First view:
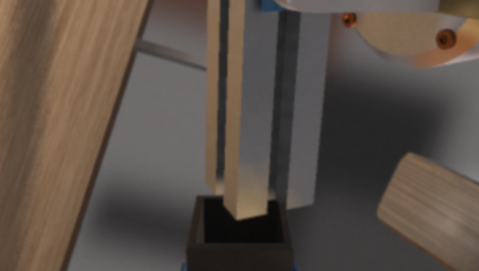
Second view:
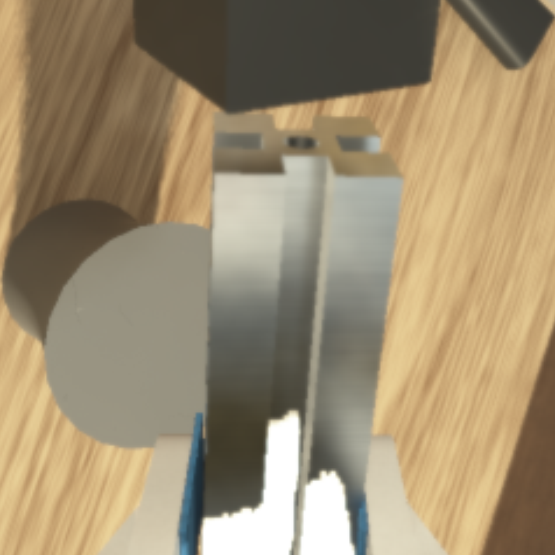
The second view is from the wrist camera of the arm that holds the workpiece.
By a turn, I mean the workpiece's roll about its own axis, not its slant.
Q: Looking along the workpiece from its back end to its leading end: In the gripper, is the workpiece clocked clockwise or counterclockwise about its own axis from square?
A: clockwise

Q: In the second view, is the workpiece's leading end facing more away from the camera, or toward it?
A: toward

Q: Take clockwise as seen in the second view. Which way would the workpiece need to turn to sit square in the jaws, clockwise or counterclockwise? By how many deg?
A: 5 degrees clockwise

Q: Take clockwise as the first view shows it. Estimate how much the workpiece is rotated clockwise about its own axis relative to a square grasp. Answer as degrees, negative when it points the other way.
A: 5
